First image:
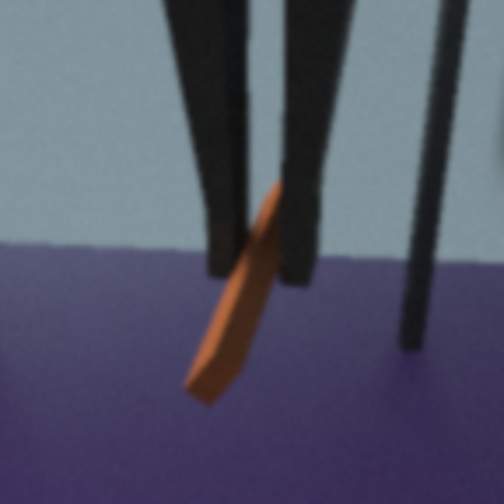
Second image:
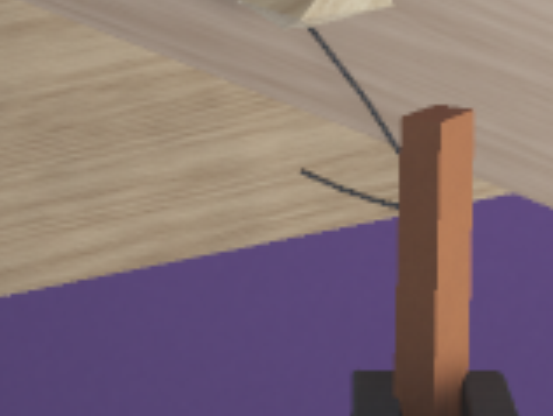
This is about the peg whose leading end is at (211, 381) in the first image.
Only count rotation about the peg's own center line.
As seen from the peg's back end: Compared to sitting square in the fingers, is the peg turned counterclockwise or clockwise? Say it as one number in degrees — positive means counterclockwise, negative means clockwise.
+32
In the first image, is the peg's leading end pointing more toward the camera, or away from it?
toward
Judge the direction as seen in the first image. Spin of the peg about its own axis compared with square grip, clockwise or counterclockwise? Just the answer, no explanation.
clockwise
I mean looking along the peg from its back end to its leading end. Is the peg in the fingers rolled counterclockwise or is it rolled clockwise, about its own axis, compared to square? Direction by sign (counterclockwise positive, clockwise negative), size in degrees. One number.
+32
